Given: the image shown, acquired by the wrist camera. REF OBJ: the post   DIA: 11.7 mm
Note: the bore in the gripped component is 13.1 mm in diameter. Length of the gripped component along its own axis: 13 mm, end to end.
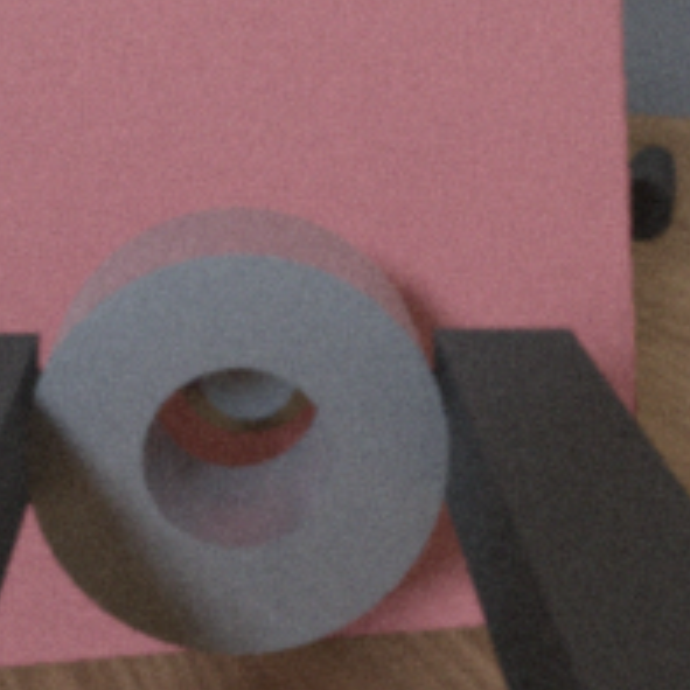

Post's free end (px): (248, 372)
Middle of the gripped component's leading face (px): (237, 387)
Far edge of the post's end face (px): (249, 419)
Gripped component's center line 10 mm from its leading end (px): (237, 441)
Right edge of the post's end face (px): (297, 372)
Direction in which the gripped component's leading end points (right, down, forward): [-0.03, -0.16, 0.99]
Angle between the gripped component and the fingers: 0°
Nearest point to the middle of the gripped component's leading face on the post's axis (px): (248, 380)
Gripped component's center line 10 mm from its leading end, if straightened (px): (237, 440)
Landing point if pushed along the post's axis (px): (237, 380)
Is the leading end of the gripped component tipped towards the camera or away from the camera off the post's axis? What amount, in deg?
0°
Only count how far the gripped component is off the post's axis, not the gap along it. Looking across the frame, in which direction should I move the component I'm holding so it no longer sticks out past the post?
To the right.
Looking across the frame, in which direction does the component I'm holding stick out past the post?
To the left.
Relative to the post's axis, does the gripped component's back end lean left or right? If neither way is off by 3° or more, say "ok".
ok
